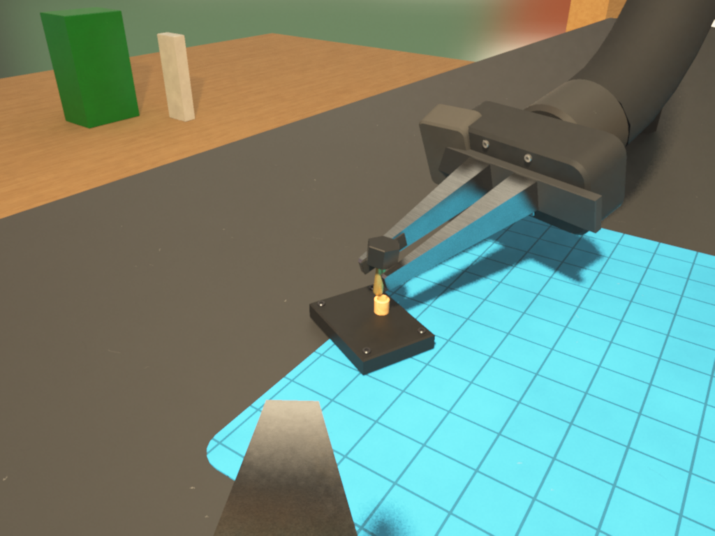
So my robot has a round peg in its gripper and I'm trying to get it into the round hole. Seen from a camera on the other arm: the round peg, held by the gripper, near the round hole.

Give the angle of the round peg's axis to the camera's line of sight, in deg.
58°

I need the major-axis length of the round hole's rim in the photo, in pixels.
10 px

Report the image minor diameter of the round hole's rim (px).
6 px

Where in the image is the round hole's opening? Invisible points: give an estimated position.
[381, 298]

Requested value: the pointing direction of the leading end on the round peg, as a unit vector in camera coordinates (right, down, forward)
[-0.09, 0.87, 0.49]

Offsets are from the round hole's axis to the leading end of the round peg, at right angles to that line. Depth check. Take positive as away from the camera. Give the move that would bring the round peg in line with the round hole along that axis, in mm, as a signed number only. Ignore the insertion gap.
-3.5

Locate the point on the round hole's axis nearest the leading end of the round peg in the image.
[382, 298]

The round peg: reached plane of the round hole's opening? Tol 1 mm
yes

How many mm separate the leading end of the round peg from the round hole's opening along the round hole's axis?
0.2 mm

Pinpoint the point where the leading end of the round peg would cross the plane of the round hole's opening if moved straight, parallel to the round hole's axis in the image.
[377, 295]

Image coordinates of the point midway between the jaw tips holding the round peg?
[372, 275]

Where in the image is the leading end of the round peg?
[377, 294]

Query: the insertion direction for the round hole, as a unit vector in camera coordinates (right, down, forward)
[-0.01, 0.86, 0.50]

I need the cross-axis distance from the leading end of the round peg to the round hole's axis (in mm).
4.4 mm
